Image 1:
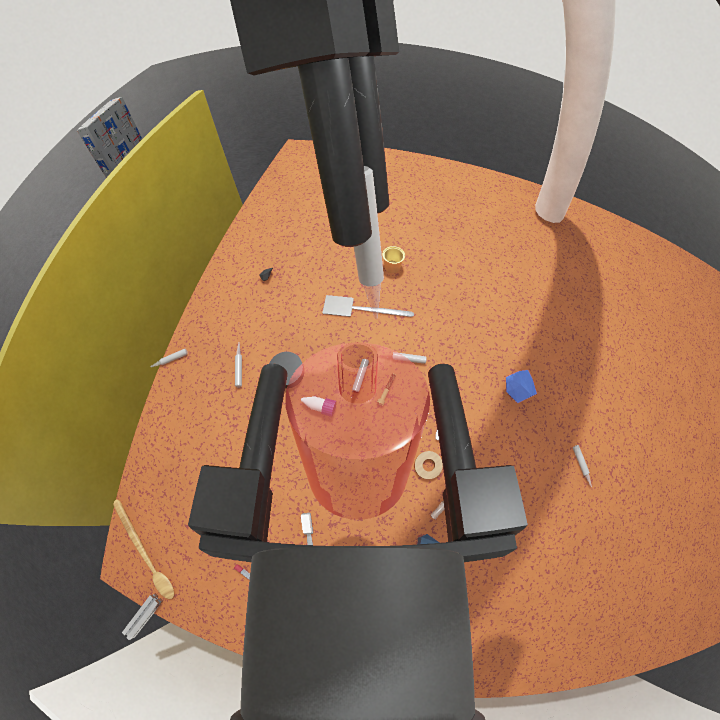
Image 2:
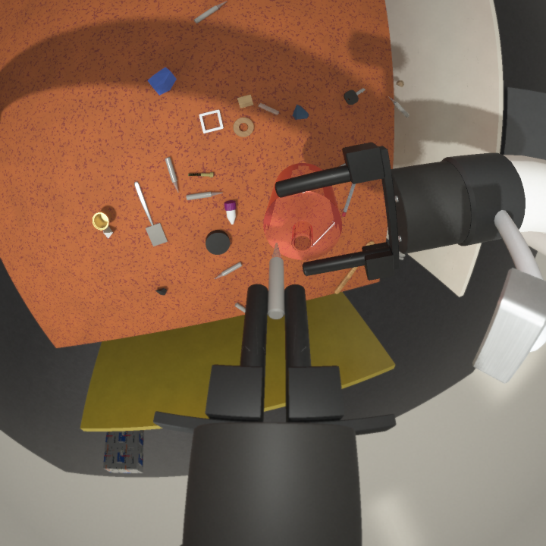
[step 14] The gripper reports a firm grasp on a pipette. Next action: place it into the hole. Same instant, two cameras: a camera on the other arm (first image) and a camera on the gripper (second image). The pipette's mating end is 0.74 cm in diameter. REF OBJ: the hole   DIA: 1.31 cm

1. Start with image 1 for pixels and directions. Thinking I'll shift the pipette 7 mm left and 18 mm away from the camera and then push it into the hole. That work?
No. That move goes the wrong way. Tilt the pipette's tail end 7 deg right and 3 deg away from the camera, pivoting on its leading end. Move the pipette 7 mm left and 18 mm towards the camera. Then slide it straight in.
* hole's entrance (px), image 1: (357, 355)
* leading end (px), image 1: (376, 317)
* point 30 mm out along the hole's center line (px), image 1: (357, 294)
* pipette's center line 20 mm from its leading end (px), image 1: (371, 280)
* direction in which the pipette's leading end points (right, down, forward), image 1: [0.13, 0.64, 0.76]
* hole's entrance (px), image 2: (302, 243)
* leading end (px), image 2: (276, 243)
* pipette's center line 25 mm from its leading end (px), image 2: (276, 266)
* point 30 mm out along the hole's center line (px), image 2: (301, 267)
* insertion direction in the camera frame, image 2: [0.11, -0.61, 0.78]
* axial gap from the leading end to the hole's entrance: 5 mm
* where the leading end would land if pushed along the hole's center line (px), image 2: (277, 239)
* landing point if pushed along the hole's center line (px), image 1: (375, 326)
